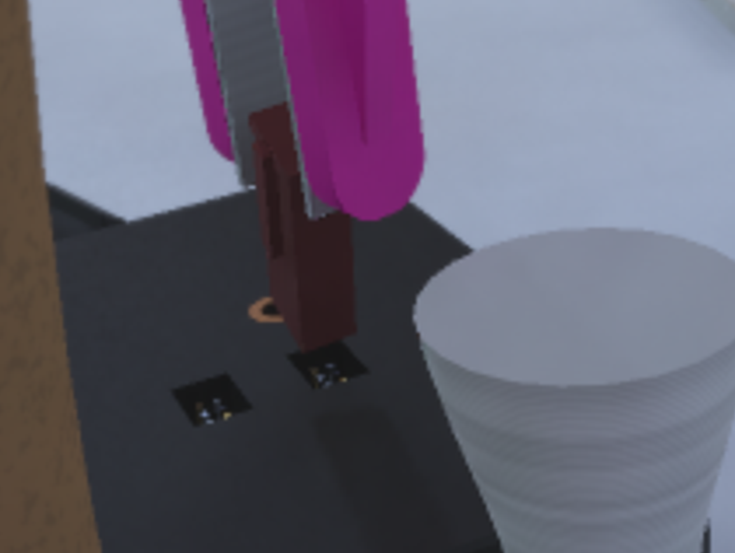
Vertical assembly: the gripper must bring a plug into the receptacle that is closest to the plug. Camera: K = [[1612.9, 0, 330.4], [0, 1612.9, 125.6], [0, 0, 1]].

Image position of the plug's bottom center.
[313, 317]
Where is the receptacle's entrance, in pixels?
[327, 363]
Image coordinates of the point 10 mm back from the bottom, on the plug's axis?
[308, 255]
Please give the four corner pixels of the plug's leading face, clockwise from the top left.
[270, 300], [323, 281], [356, 335], [302, 355]
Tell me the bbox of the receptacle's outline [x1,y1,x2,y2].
[284, 338, 371, 389]
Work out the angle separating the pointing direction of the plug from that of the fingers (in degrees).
21.4°
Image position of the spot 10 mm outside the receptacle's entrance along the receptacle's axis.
[315, 283]
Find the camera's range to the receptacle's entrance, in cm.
18.4 cm
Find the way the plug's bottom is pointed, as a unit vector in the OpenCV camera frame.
[0.04, 0.75, 0.66]
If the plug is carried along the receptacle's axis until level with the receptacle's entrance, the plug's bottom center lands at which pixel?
[319, 361]
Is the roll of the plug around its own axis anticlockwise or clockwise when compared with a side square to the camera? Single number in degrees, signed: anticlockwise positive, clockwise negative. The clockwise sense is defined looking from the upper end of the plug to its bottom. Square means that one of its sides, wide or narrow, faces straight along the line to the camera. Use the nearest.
+20.9
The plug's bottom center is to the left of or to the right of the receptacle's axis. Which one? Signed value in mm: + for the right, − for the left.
-0.8
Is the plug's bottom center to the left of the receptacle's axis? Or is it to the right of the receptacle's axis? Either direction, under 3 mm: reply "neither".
neither
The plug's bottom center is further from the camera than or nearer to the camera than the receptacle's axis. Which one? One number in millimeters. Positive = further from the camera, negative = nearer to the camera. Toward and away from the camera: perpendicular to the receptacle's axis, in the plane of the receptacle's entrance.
+0.7
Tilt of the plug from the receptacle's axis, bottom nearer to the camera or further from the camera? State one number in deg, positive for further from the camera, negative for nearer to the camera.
+21.5
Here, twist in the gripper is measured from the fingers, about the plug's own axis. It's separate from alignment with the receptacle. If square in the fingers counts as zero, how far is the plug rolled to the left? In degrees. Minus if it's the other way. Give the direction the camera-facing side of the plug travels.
+13.8
